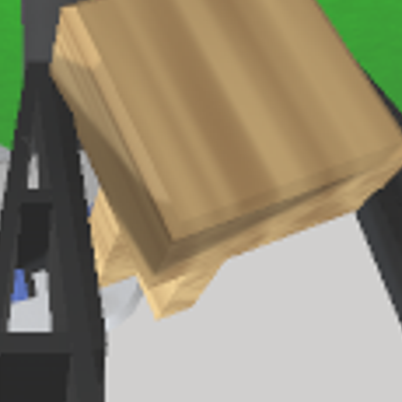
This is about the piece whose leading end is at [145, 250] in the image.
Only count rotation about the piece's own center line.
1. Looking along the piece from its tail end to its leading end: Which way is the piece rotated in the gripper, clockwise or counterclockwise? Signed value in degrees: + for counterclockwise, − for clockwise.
19
